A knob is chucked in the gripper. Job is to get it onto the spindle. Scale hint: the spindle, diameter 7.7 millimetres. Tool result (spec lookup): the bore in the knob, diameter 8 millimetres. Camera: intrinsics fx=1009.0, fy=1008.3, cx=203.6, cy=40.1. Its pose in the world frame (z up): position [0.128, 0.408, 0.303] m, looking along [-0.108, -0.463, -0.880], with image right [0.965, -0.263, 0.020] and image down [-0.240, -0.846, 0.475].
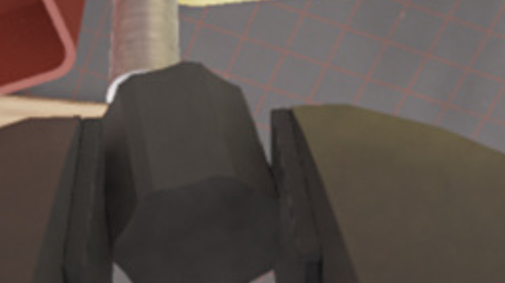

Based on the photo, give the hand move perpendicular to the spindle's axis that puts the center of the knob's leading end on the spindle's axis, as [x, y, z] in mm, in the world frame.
[-3.4, -1.5, -0.3]
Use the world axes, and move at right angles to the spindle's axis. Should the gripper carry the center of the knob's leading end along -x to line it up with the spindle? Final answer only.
yes
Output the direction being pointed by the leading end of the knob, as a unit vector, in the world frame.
[-0.12, 0.12, -0.98]
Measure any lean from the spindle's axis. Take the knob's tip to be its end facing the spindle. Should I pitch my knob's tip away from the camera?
No.
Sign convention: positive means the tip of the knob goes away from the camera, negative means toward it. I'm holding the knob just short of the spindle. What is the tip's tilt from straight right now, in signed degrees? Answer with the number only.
3
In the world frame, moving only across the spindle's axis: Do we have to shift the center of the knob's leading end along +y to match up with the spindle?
no
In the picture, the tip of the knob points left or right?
left
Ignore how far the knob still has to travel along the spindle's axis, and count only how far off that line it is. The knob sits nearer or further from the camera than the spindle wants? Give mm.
Nearer, 2 mm.
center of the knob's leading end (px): [172, 123]
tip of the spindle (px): [144, 98]
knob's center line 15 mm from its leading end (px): [197, 229]
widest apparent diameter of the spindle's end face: 73 px
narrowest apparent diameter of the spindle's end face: 56 px
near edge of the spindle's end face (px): [143, 70]
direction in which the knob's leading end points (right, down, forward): [-0.17, -0.54, 0.82]
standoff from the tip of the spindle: 7 mm
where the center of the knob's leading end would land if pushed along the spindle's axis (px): [171, 80]
